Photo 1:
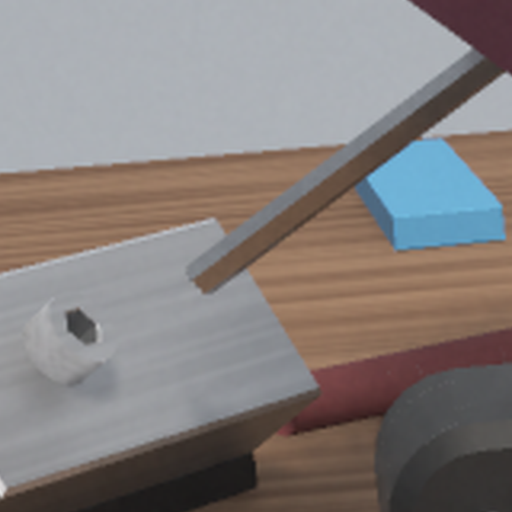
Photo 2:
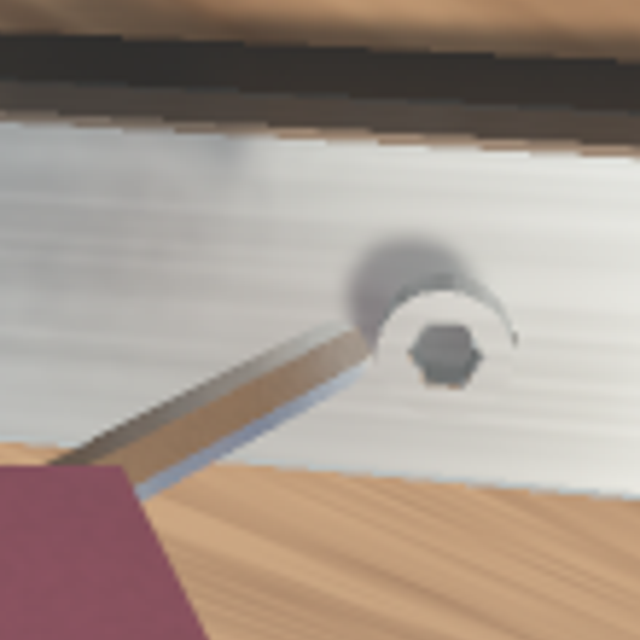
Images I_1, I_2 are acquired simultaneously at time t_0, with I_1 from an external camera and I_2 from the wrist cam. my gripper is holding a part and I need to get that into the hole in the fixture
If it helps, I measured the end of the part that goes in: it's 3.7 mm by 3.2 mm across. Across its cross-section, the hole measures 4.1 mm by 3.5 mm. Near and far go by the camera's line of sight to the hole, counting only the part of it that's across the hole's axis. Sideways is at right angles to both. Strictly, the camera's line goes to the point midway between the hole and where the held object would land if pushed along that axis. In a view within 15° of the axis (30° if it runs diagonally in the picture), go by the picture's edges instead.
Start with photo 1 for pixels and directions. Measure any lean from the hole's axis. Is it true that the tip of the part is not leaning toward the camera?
No

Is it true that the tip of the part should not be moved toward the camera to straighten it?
Yes

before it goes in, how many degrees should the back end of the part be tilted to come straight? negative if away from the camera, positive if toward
+22°

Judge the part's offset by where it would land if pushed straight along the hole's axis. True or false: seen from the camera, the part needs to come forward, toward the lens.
True

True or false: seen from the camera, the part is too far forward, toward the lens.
False

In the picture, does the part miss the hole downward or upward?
It misses downward in the picture.
